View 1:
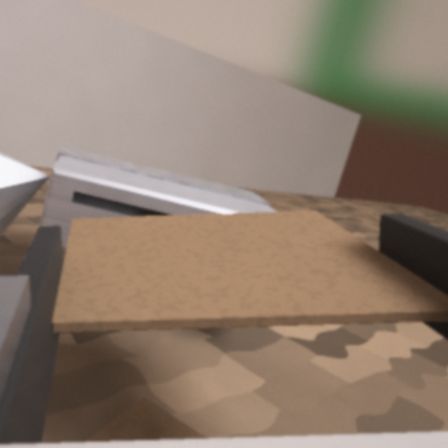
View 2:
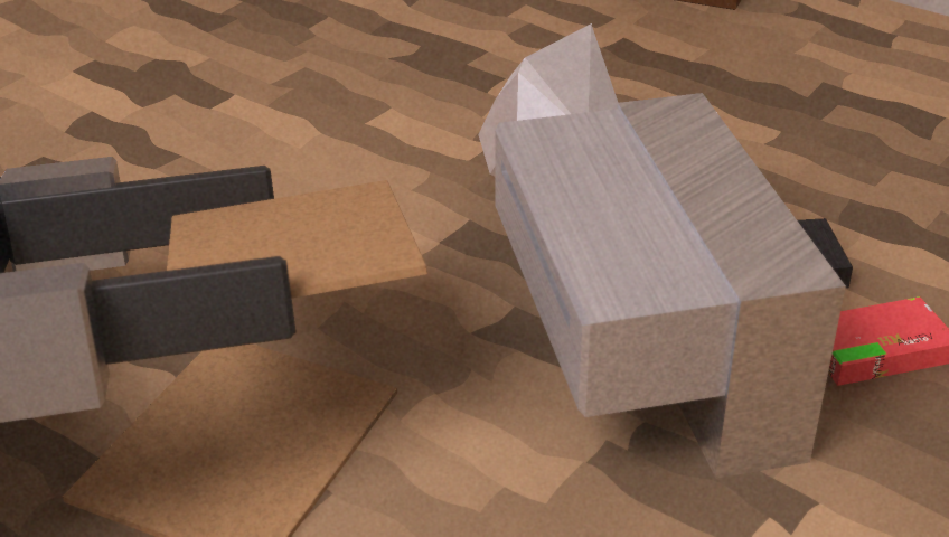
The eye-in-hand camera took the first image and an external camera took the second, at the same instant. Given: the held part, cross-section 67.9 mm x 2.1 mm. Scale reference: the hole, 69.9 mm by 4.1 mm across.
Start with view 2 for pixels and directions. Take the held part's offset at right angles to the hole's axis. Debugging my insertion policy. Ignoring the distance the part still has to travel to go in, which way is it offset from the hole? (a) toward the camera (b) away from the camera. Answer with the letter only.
a
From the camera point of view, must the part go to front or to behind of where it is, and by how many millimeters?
To behind, 4.8 mm
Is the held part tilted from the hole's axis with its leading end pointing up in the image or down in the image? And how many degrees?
Up, 2°
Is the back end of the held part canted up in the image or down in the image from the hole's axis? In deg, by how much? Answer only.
Down, 2°
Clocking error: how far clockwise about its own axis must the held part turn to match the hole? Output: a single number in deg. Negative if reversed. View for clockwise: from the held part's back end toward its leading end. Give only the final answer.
16
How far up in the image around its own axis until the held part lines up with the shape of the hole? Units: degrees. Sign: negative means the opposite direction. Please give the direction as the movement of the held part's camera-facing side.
-16
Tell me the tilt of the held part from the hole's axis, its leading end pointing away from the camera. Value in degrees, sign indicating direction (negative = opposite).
-1
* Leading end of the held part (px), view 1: (193, 217)
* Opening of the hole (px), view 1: (169, 219)
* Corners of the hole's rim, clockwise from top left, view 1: (73, 190), (267, 237), (264, 248), (71, 202)
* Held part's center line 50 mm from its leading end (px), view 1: (245, 301)
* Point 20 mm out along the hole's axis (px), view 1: (179, 236)
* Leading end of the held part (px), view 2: (405, 222)
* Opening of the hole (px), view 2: (532, 237)
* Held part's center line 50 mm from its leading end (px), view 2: (198, 257)
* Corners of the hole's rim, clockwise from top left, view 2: (501, 158), (570, 315), (569, 329), (501, 171)
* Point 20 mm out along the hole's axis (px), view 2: (454, 247)
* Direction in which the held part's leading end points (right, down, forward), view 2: [0.98, -0.17, 0.14]
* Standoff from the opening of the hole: 31.8 mm
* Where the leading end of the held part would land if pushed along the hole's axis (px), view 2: (532, 205)
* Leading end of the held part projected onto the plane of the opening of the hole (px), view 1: (175, 194)
